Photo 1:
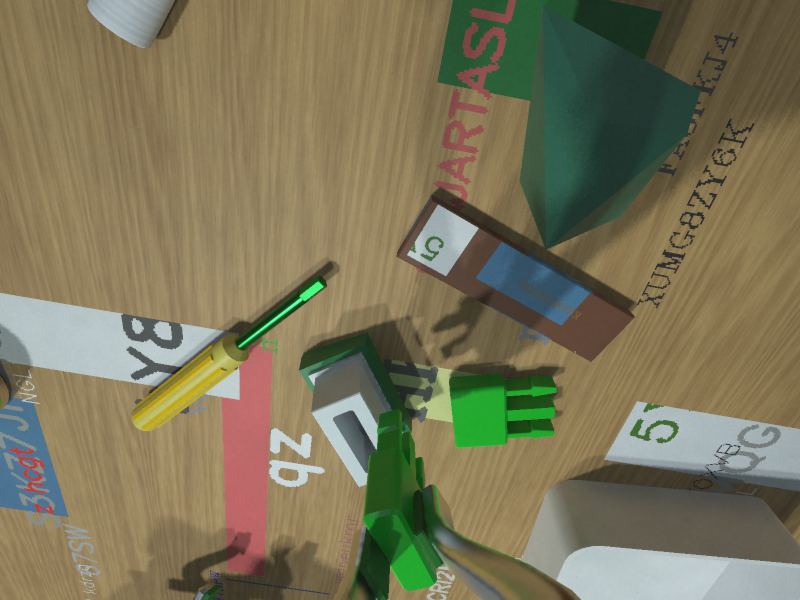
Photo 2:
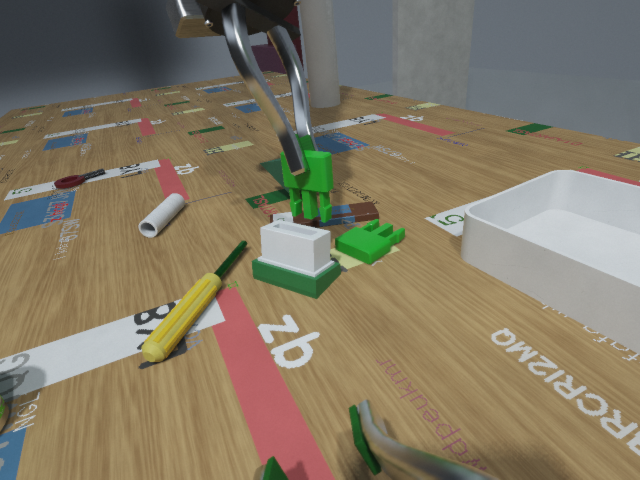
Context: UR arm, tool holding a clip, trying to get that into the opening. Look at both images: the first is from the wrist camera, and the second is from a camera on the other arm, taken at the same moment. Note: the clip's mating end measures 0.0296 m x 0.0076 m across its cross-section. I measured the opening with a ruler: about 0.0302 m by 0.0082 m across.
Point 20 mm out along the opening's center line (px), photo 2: [294, 198]
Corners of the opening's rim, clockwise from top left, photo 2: [272, 226], [280, 223], [318, 231], [311, 235]
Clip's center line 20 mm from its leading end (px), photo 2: [308, 187]
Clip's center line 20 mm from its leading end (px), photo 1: [402, 485]
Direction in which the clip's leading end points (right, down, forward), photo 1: [0.00, -0.43, 0.90]
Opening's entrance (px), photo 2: [294, 229]

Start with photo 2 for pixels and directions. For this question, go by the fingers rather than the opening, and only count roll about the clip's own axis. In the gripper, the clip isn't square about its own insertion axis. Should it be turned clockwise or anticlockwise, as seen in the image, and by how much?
anticlockwise, 10°

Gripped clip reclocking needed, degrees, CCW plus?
+10°
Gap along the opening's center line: 4 mm
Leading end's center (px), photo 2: [311, 217]
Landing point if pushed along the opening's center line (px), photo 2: [311, 222]

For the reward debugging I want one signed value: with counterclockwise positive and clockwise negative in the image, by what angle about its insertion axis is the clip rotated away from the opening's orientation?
-2°

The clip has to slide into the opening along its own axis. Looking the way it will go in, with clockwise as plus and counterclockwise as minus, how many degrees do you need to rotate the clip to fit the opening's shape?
-2°

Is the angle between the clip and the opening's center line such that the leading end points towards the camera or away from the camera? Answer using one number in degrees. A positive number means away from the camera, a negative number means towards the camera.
5
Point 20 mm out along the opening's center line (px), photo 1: [361, 486]
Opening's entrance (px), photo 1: [359, 443]

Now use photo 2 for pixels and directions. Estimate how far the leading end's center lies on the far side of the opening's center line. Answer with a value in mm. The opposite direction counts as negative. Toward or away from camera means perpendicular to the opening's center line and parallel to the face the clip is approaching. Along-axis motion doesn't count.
12
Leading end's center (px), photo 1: [402, 439]

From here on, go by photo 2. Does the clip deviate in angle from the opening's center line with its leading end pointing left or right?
Right
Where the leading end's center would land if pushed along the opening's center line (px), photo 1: [400, 431]
